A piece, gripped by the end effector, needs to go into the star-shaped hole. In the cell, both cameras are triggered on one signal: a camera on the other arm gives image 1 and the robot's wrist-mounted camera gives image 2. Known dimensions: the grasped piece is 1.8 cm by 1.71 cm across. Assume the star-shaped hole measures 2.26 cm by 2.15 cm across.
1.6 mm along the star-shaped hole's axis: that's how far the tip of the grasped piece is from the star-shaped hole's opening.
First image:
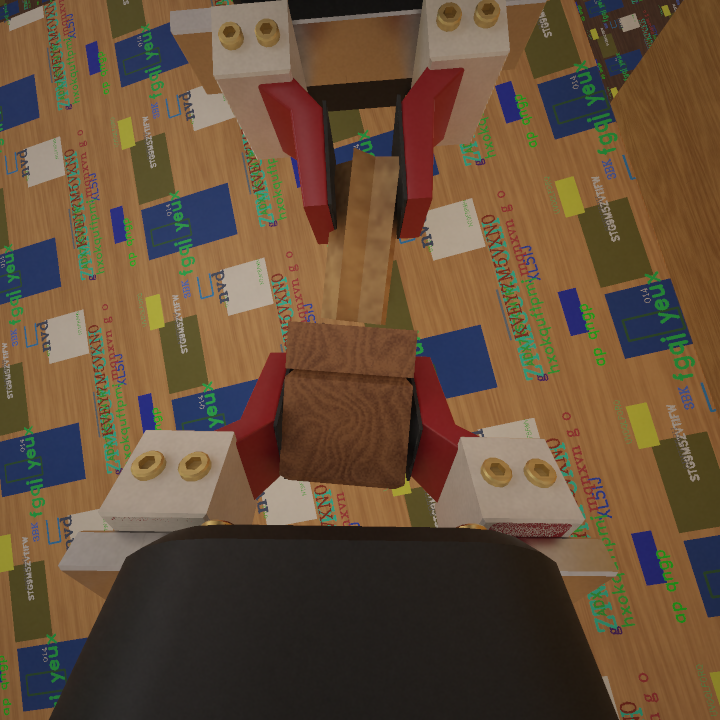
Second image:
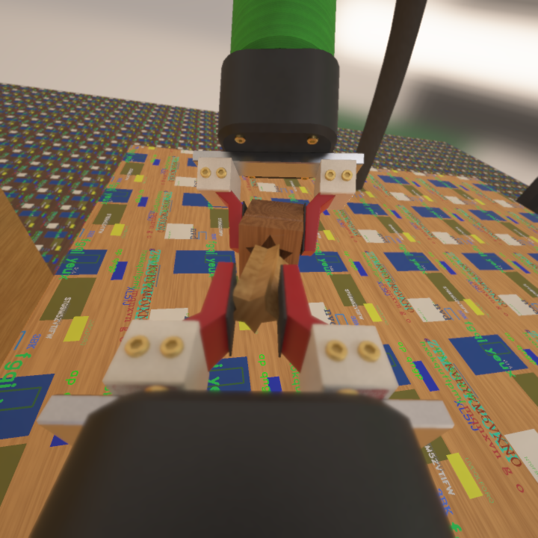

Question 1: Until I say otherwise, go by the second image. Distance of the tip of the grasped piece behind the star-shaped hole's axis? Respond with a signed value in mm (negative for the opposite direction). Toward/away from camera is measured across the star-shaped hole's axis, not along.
0
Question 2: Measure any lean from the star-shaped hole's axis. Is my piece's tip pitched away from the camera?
Yes.
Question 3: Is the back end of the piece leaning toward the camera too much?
Yes
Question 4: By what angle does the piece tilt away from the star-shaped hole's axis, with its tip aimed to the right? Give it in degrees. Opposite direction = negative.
3
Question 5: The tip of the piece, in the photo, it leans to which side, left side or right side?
right
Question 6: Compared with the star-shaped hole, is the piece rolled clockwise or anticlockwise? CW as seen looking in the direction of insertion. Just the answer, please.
Clockwise
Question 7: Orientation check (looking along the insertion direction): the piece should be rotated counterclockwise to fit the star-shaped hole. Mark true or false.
True
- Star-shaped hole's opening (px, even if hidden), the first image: (355, 327)
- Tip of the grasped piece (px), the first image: (354, 321)
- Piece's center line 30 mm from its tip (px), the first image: (367, 204)
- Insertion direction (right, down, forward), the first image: [-0.07, 1.00, 0.07]
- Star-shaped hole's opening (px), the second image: (268, 256)
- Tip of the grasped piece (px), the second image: (269, 258)
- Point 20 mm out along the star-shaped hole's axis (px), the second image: (262, 281)
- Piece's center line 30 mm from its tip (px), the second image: (256, 296)
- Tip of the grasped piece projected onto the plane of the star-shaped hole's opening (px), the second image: (269, 257)
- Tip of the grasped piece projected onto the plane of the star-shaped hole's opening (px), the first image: (354, 327)
